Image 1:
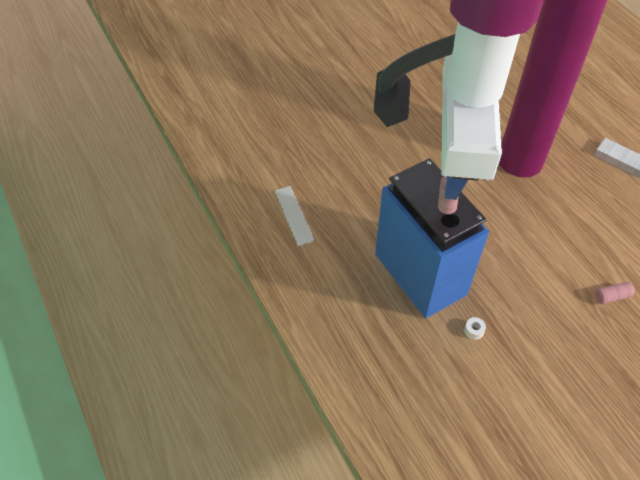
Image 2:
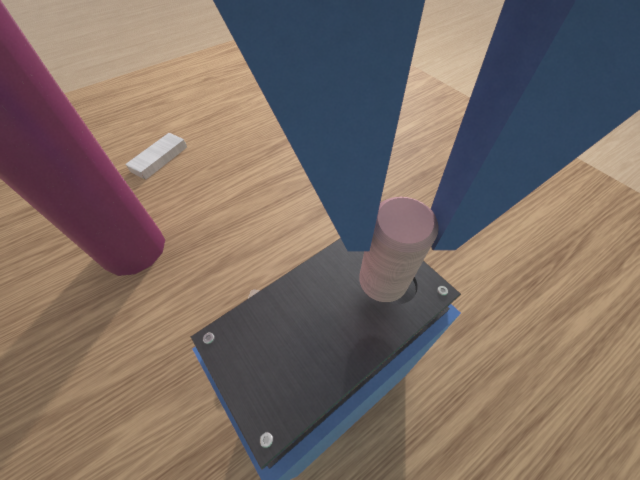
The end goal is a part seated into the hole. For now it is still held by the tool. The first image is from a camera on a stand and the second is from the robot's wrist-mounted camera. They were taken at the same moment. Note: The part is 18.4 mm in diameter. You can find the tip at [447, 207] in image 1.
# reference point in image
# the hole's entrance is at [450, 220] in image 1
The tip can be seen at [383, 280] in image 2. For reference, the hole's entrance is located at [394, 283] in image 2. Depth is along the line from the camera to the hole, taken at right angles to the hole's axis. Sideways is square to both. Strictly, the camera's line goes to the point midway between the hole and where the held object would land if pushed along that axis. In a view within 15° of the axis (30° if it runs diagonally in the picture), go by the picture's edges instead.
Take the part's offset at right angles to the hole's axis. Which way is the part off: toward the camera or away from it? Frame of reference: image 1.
Away from the camera, 6.0 mm.

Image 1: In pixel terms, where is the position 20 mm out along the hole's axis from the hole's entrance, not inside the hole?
[453, 208]

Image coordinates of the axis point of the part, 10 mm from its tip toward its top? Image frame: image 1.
[448, 201]

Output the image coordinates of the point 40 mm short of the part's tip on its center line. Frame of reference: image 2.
[404, 222]

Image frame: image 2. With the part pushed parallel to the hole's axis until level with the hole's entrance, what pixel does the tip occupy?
[379, 293]

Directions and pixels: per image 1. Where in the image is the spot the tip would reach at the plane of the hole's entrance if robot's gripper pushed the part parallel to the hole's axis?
[445, 214]

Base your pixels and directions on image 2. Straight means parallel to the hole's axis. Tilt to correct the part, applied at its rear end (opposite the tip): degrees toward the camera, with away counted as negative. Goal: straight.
-4°

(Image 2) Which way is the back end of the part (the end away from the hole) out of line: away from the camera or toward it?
Toward it

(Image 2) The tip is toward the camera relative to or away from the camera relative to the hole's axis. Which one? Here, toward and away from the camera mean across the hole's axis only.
Toward

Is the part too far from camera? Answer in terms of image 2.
No
